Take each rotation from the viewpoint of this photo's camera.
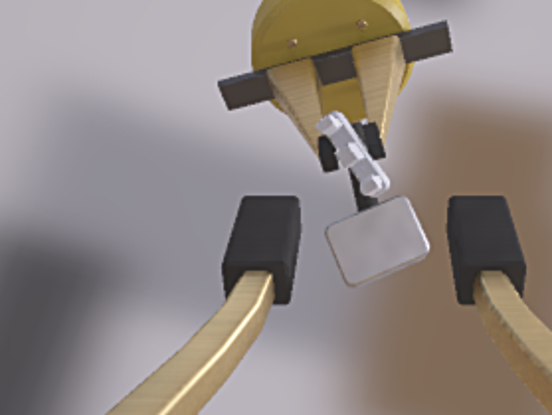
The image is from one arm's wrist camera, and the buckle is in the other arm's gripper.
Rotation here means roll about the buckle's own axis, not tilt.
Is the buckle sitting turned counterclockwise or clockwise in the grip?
Counterclockwise
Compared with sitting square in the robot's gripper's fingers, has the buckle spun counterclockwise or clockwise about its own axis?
Counterclockwise
